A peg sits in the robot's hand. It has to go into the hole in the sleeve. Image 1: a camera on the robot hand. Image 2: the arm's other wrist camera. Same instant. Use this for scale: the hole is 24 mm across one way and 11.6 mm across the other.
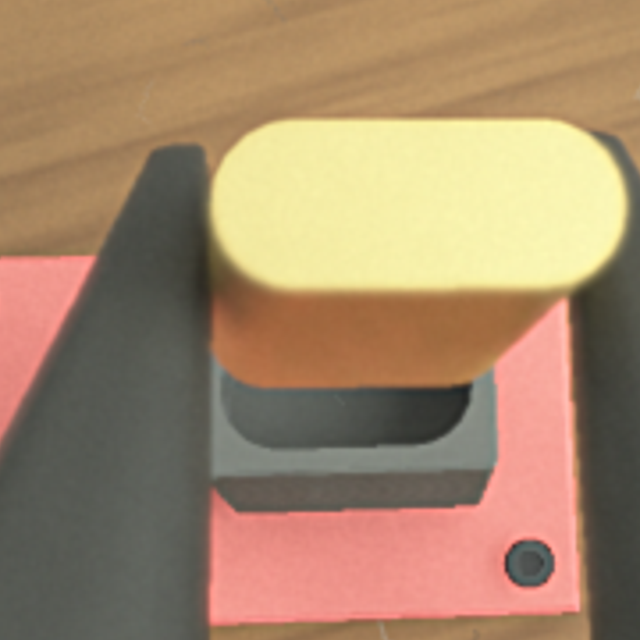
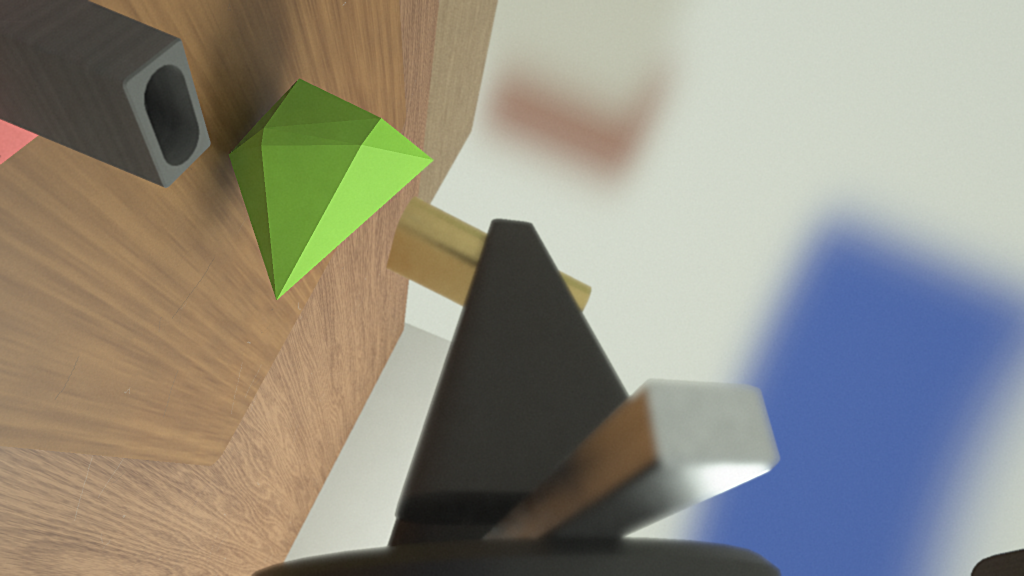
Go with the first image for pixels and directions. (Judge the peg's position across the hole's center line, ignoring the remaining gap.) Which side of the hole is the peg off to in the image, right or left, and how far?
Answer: Right, 2.3 mm

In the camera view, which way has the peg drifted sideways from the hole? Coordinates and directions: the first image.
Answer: To the right

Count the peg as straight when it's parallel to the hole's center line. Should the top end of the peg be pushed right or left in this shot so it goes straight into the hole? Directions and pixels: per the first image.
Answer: Left.

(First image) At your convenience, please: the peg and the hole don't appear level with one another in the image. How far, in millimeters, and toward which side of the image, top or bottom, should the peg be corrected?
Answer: Toward the top, 3.4 mm
